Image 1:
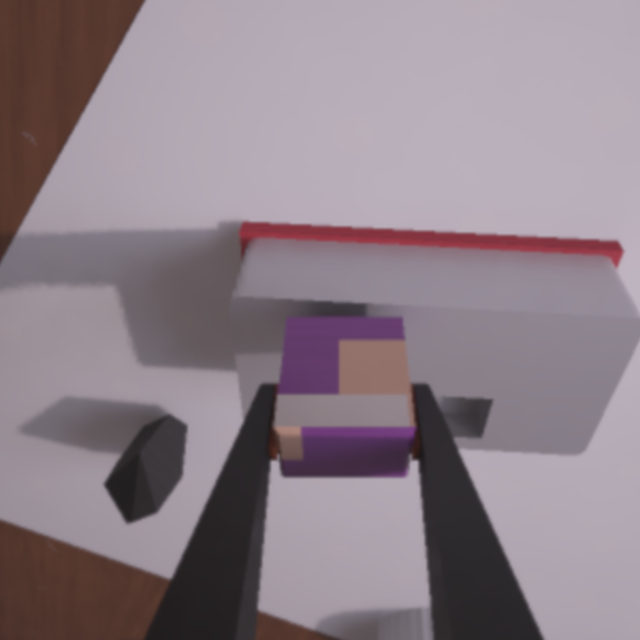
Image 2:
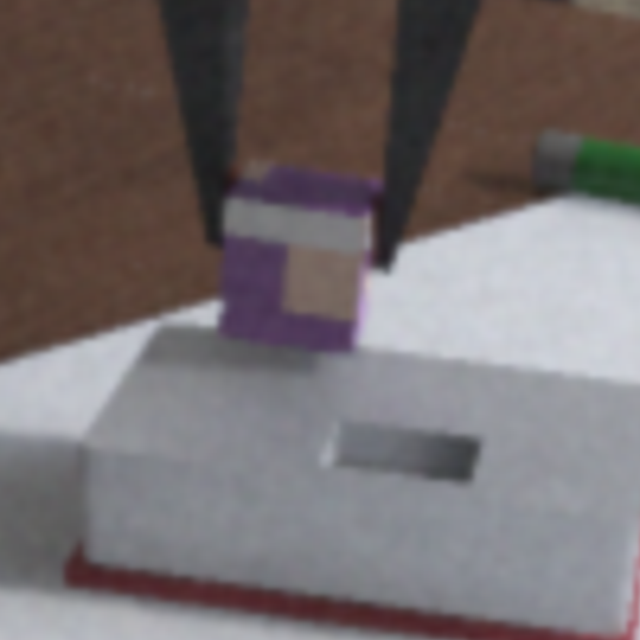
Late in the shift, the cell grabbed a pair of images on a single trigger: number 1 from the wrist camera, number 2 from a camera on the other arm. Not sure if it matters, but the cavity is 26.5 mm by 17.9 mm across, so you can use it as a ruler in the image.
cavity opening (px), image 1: [439, 416]
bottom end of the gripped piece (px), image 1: [344, 339]
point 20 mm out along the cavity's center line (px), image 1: [447, 487]
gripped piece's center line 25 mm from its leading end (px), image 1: [344, 437]
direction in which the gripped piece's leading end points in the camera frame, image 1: [0.00, -0.60, 0.80]
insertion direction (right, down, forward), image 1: [0.04, -0.58, 0.82]
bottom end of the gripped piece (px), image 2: [293, 329]
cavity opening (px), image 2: [402, 450]
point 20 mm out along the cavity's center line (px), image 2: [410, 346]
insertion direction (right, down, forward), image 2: [-0.08, 0.85, 0.51]
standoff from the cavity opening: 4.9 mm
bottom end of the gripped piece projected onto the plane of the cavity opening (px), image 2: [292, 353]
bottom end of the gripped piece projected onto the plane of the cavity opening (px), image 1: [345, 324]
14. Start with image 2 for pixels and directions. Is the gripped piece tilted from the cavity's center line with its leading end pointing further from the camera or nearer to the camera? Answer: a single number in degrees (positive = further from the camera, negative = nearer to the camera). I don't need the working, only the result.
+2
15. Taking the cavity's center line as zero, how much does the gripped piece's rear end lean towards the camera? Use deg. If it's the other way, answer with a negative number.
+2
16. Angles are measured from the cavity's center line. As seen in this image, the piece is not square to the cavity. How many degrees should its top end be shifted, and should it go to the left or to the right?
2 degrees, to the left
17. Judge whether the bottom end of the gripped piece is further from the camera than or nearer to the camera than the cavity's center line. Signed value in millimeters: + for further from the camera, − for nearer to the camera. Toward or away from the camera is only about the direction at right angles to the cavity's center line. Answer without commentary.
+37.7
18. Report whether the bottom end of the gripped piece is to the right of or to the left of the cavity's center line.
left
